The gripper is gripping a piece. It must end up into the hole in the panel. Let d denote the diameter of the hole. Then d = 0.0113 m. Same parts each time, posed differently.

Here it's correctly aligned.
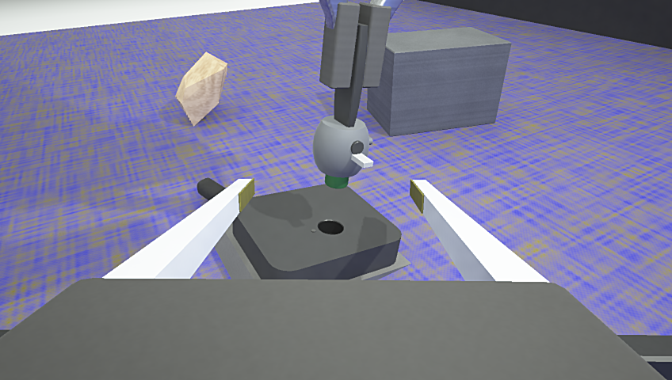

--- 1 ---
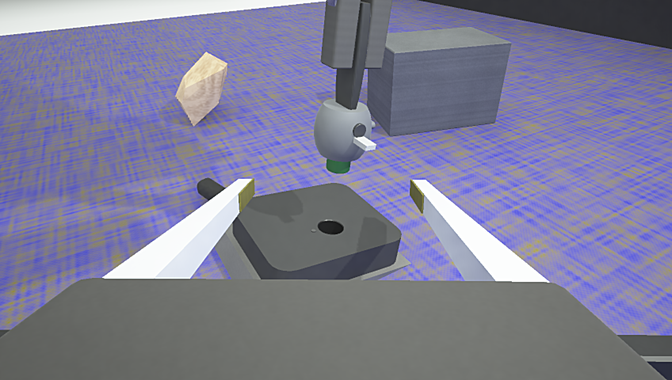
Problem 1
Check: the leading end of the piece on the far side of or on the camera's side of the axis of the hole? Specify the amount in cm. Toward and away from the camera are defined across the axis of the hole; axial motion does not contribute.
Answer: 0.00 cm
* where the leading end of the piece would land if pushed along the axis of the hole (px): x=330, y=226

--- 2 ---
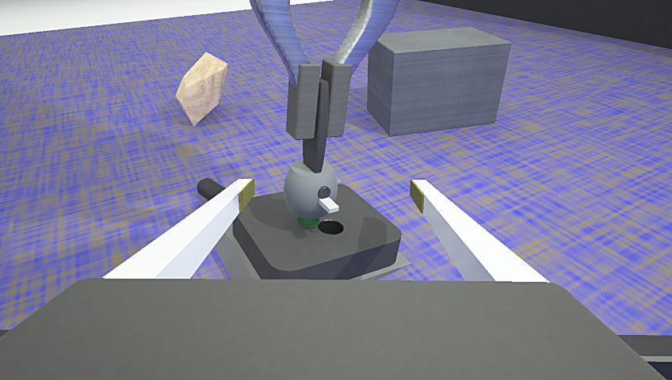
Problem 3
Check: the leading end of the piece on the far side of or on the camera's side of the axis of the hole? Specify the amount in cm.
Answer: 0.04 cm to the camera's side
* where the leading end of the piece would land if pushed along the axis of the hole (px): x=308, y=225
